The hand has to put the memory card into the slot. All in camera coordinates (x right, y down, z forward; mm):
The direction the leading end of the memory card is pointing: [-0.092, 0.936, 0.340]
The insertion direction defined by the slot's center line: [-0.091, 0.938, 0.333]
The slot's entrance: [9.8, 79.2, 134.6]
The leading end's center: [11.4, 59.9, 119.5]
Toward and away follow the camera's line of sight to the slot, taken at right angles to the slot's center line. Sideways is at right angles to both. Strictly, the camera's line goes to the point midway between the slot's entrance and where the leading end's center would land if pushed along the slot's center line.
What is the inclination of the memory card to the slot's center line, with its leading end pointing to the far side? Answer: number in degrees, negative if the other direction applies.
0

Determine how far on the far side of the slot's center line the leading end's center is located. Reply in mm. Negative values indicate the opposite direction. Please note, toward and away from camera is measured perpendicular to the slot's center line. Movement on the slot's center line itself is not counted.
-8

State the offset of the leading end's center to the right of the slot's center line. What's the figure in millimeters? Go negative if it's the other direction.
1
